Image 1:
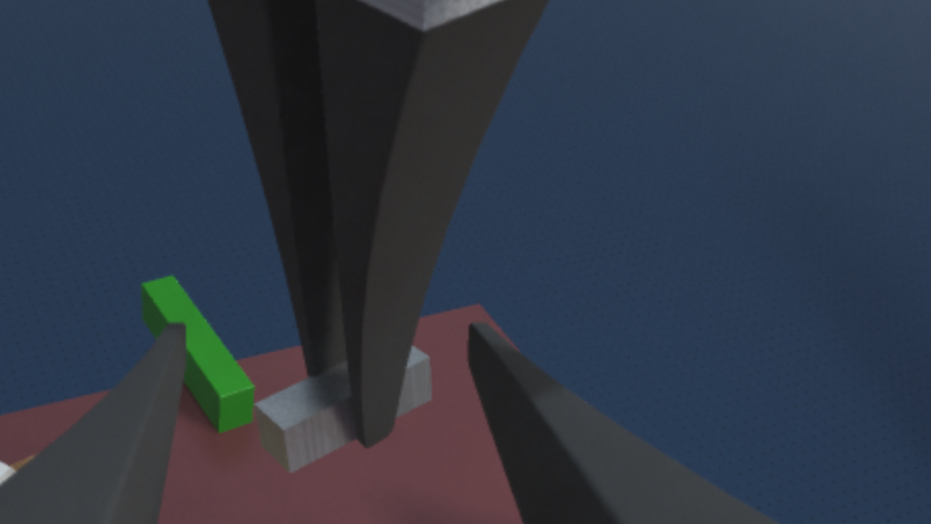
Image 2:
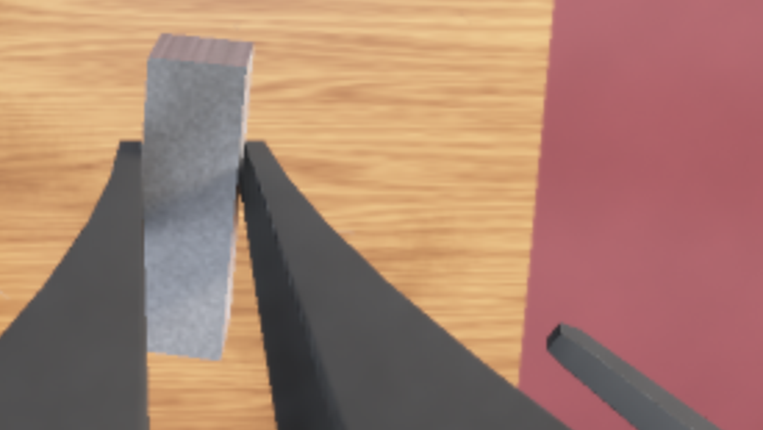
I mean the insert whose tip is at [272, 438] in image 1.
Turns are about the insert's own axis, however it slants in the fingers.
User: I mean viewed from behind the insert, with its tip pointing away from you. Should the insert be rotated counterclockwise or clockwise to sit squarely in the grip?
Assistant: Counterclockwise
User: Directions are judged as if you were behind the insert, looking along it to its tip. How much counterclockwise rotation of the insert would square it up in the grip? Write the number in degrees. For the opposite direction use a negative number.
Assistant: +9
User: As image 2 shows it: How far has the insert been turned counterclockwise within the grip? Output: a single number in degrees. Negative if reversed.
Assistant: -9
